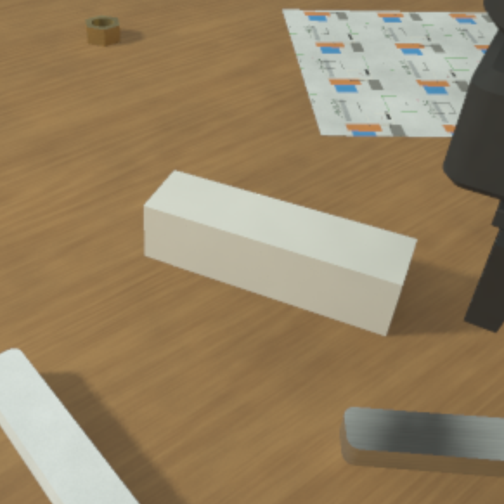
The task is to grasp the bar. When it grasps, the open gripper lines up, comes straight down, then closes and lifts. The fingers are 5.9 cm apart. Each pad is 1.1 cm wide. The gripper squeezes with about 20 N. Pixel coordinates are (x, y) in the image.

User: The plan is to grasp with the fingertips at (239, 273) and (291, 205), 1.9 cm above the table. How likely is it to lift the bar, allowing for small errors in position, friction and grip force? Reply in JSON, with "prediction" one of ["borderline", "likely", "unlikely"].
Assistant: {"prediction": "likely"}
